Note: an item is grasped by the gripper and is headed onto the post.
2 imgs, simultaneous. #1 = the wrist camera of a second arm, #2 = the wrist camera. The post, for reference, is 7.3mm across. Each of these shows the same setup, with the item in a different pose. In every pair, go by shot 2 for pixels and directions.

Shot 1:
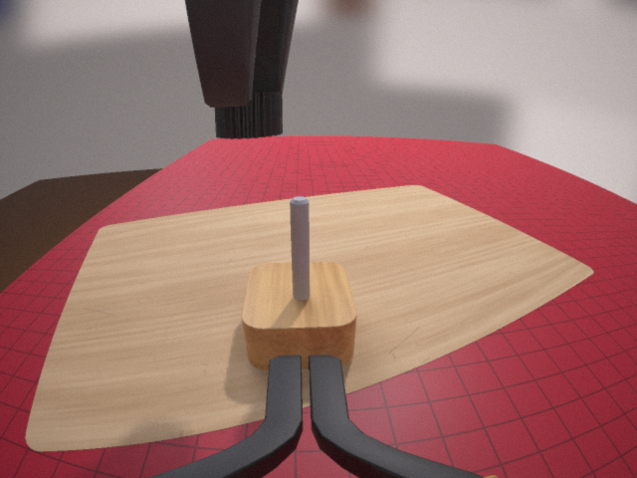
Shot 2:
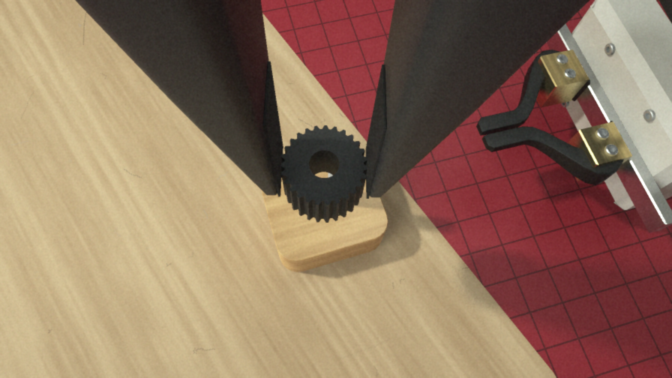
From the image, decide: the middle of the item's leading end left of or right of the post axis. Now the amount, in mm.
4.6 mm left
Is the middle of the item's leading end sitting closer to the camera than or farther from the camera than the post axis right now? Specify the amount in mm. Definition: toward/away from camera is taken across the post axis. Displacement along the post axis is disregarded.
22.0 mm closer
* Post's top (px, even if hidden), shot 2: (338, 155)
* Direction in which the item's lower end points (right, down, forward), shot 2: [-0.03, 0.37, 0.93]

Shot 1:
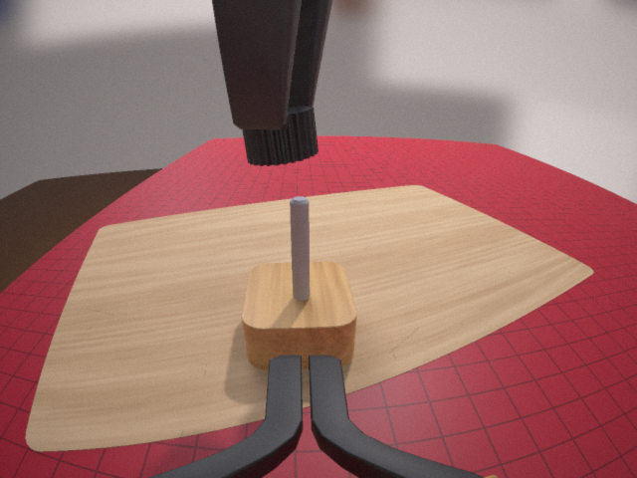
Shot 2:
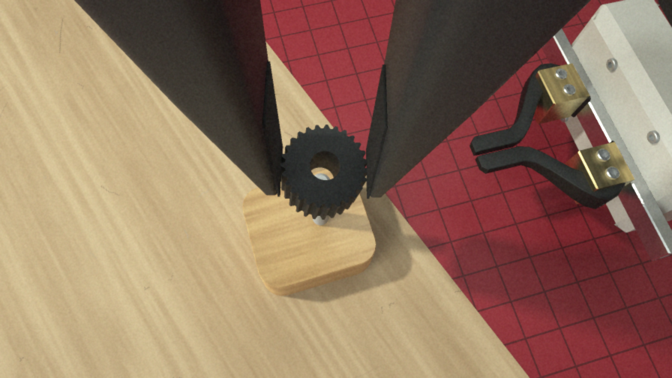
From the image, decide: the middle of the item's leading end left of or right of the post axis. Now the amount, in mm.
0.2 mm left
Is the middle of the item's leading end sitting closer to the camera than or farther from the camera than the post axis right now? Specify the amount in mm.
6.2 mm closer
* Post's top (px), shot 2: (320, 181)
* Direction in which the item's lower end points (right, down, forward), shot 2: [-0.12, 0.26, 0.96]
